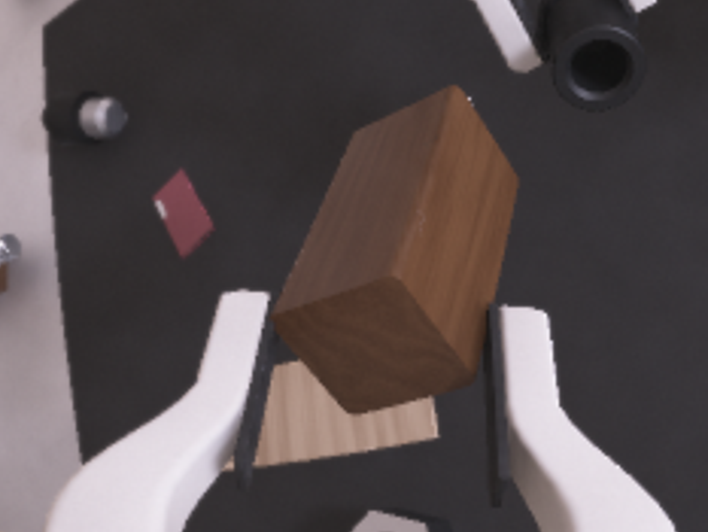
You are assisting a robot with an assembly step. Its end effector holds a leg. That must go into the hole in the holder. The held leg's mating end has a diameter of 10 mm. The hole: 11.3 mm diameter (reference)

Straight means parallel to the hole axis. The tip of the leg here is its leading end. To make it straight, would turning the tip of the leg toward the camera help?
Yes
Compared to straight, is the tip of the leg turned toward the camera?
No
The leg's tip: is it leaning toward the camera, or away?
away
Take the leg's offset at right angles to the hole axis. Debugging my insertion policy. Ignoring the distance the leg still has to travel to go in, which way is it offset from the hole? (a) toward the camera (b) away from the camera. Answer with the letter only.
b
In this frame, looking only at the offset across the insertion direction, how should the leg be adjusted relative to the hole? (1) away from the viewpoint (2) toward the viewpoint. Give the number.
2
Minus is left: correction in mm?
29.9 mm
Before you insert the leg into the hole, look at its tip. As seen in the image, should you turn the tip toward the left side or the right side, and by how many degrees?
The left side, 5 degrees
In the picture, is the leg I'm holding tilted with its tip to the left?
No
